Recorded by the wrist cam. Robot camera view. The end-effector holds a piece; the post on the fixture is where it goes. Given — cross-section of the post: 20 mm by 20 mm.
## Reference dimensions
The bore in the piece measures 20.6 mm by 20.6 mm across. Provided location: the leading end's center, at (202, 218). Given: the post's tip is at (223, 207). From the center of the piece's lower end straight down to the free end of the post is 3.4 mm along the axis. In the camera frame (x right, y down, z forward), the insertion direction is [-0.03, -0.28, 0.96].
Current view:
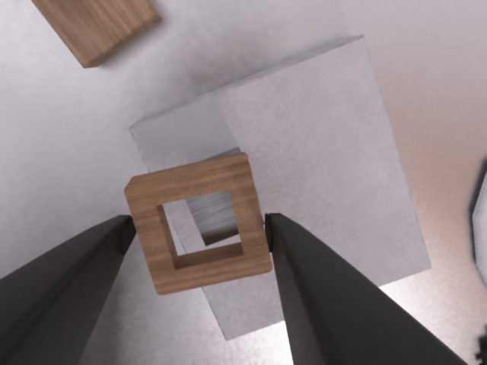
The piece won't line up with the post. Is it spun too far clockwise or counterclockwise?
It's spun 8° too far clockwise.

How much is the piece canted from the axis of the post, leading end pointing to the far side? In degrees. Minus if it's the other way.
-2

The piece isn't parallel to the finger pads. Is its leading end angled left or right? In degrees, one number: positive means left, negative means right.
1

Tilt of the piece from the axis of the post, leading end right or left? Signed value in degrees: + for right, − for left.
0

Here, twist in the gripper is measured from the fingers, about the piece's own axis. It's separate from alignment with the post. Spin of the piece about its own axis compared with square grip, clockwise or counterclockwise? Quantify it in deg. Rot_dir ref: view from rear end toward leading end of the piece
counterclockwise, 12°

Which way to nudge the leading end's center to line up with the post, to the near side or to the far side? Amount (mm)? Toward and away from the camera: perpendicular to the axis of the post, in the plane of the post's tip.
near side, 2.8 mm

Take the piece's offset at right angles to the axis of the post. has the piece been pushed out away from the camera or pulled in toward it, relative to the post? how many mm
pushed out away from the camera, 2.8 mm
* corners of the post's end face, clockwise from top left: (180, 190), (242, 166), (265, 224), (205, 246)
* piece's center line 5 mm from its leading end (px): (201, 225)
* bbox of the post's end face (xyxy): [180, 166, 265, 246]
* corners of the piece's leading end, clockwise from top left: (128, 177), (246, 150), (270, 257), (161, 281)
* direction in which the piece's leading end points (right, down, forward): [-0.04, -0.31, 0.95]
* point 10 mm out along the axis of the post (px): (223, 218)
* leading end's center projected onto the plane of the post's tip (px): (202, 214)
